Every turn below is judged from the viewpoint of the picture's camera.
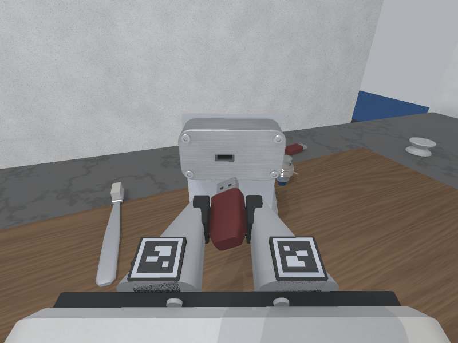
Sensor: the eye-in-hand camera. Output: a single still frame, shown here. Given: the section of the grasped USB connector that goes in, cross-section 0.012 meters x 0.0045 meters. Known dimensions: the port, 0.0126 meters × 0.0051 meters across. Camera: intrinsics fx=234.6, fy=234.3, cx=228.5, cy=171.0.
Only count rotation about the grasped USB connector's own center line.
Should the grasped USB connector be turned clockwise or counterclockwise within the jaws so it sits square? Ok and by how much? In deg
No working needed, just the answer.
clockwise, 28 degrees
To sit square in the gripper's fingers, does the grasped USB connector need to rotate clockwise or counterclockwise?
clockwise
